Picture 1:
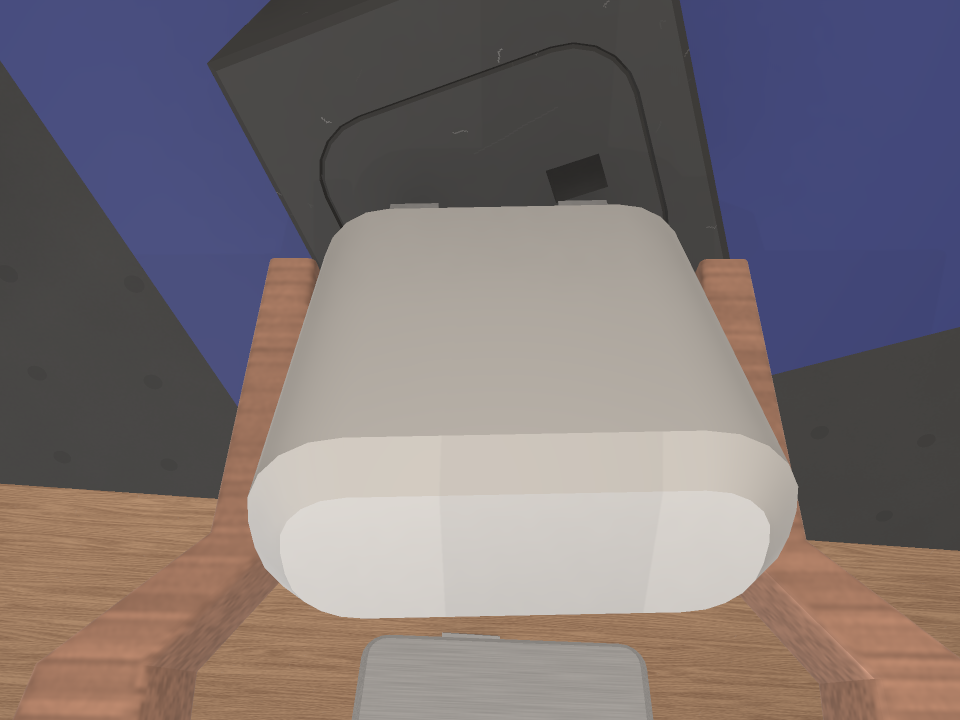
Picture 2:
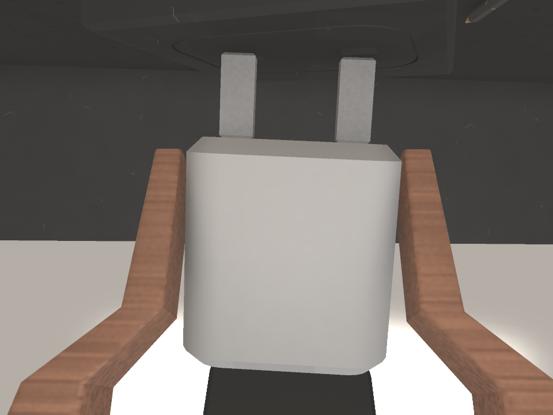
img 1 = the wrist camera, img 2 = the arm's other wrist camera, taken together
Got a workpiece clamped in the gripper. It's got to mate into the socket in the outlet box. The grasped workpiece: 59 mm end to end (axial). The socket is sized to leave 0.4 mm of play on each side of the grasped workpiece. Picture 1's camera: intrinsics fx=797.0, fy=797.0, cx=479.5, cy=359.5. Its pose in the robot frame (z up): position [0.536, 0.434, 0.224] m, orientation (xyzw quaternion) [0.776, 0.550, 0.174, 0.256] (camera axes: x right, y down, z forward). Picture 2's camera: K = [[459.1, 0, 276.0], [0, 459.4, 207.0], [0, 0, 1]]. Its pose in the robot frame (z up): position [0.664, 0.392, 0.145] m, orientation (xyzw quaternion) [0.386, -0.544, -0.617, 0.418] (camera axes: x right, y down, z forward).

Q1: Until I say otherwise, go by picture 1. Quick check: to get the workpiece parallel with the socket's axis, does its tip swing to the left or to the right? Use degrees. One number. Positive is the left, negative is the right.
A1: -1.4

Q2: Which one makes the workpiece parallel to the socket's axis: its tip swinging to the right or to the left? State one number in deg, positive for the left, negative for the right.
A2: -1.4

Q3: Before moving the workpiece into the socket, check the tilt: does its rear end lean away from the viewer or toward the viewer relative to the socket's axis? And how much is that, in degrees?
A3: toward, 1.4 degrees

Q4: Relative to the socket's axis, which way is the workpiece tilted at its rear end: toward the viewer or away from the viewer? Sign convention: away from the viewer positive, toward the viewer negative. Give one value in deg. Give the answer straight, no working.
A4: -1.4

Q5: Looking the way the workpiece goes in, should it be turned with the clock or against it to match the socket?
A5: Against it

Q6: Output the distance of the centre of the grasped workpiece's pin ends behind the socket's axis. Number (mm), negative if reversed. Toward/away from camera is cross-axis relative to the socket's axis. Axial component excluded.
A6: 1.2
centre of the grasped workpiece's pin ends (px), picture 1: (498,214)
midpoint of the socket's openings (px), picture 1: (496,204)
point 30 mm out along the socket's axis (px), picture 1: (498,330)
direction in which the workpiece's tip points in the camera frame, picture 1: [-0.01, -0.57, 0.82]
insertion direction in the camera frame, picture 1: [0.01, -0.59, 0.81]
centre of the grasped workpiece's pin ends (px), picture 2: (298,56)
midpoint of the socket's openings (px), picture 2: (299,55)
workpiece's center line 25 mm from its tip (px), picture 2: (291,189)
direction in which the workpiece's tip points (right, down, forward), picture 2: [0.04, -0.99, -0.14]
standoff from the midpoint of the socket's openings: 0.5 mm
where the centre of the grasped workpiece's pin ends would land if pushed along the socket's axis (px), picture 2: (298,53)
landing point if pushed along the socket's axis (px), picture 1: (498,212)

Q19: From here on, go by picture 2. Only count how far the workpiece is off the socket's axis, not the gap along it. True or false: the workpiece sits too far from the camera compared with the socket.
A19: False

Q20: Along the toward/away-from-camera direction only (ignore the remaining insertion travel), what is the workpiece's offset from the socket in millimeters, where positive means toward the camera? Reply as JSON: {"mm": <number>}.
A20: {"mm": 1.2}
